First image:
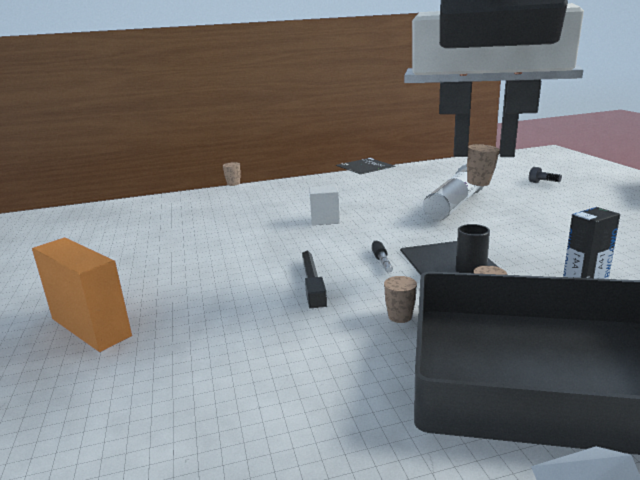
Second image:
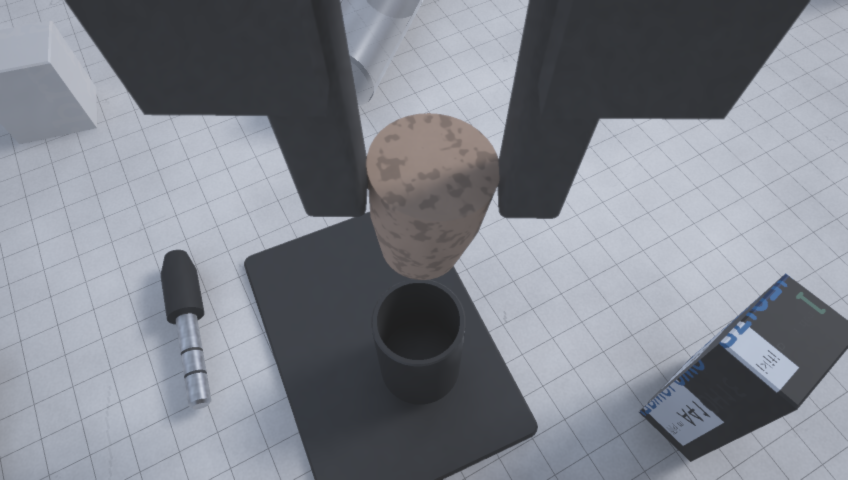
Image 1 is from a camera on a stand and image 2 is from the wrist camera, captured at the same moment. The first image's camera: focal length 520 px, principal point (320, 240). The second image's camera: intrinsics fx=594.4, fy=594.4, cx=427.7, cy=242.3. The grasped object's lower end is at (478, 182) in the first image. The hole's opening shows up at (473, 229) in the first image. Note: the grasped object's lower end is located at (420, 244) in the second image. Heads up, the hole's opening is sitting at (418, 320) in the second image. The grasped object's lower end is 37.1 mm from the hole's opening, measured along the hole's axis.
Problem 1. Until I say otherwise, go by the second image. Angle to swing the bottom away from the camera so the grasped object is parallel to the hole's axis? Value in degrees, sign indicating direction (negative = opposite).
0
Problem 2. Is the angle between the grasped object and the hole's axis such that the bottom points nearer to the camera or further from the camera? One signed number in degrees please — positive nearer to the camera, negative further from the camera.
0
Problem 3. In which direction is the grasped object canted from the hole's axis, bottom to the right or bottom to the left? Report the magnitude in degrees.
left, 5°
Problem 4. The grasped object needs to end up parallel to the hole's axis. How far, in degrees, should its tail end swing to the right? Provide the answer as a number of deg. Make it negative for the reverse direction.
-5
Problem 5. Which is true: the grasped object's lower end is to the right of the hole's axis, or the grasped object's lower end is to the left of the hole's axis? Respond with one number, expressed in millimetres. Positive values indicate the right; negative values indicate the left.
1.1
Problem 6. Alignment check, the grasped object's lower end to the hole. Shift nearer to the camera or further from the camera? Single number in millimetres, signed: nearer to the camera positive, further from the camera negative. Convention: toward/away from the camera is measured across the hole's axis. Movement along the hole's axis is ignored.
0.8
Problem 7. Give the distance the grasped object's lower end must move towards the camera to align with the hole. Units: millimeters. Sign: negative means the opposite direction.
0.8
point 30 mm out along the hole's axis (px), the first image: (476, 192)
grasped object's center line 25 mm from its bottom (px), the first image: (483, 150)
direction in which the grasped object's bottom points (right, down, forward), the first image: [-0.04, 0.91, 0.41]
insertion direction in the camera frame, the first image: [0.05, 0.92, 0.39]
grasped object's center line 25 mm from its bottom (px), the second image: (433, 169)
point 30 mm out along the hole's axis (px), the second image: (416, 264)
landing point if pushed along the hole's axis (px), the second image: (422, 317)
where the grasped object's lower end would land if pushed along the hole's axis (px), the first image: (475, 229)
